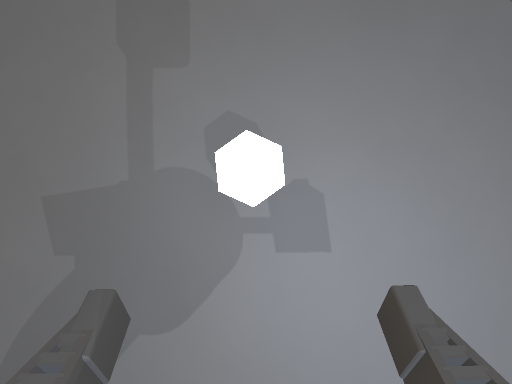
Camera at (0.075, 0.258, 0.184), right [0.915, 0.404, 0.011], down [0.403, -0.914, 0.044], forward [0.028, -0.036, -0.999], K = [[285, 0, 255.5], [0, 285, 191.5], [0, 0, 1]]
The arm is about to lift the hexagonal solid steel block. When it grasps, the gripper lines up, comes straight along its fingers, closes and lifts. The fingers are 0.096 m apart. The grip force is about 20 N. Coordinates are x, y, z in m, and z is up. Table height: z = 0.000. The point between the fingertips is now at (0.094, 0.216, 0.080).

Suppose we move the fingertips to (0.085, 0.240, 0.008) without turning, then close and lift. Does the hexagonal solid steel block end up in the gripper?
No

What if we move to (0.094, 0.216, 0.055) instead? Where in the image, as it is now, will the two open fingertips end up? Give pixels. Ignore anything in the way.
(149, 281) and (358, 278)

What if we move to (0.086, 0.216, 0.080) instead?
(104, 296) and (363, 292)

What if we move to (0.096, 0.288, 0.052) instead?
(215, 138) and (422, 136)

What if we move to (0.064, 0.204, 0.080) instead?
(35, 302) and (295, 298)
